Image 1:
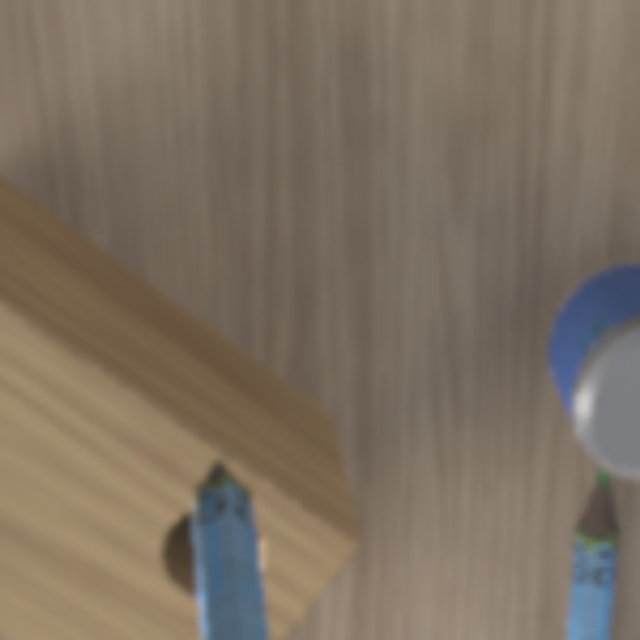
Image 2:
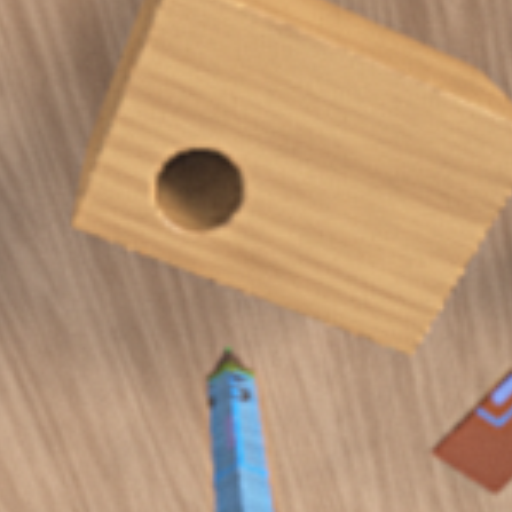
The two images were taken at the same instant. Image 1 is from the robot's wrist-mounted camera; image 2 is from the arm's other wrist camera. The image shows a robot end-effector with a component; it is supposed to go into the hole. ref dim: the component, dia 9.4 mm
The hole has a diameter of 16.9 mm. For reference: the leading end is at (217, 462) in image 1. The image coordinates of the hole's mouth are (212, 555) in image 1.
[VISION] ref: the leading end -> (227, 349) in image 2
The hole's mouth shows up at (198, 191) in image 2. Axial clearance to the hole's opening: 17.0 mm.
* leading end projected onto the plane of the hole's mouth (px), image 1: (212, 412)
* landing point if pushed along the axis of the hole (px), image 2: (223, 308)
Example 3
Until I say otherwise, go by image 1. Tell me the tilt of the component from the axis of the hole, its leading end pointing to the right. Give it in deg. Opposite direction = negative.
0.0
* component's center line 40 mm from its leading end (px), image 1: (231, 600)
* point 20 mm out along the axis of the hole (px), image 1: (218, 617)
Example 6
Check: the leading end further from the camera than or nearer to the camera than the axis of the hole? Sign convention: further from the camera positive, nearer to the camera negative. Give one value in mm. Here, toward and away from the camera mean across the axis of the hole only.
-25
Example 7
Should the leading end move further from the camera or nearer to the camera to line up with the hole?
further
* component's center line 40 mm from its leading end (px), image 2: (240, 476)
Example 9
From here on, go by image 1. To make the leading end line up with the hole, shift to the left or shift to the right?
left
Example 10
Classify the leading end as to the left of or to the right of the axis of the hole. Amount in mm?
right, 2 mm
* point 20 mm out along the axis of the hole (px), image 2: (201, 233)
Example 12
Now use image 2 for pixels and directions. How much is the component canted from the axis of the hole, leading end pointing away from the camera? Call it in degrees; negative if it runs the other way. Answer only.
0.0
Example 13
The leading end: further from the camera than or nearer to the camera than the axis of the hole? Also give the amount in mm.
further, 25 mm
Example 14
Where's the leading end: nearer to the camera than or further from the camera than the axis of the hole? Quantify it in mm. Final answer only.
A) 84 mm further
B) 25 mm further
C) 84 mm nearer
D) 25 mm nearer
B
